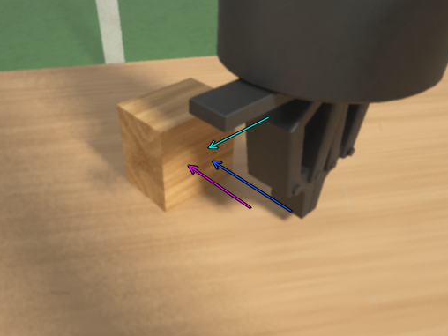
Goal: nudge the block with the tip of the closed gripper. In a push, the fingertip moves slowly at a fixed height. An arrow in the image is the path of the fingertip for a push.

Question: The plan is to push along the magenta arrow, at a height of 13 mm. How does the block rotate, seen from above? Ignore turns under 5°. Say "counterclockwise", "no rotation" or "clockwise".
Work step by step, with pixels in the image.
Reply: The push goes from (250, 207) to (189, 166).
In the image, it goes mostly left.
The center of mass is at (178, 142). Projected to the push's height, it's at (179, 159).
The push's line passes through the center of mass.
Pushing left, through the center of mass, slides it with almost no turn.
Answer: no rotation
